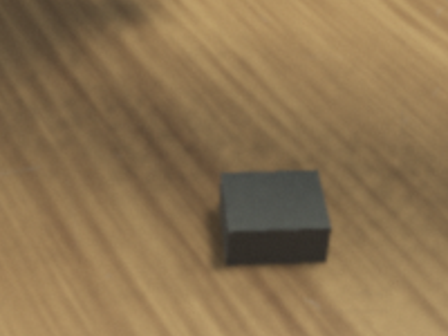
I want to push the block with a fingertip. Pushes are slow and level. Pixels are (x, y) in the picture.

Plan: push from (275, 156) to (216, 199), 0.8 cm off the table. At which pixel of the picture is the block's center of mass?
(272, 217)

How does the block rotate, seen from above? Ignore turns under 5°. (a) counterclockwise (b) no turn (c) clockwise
a
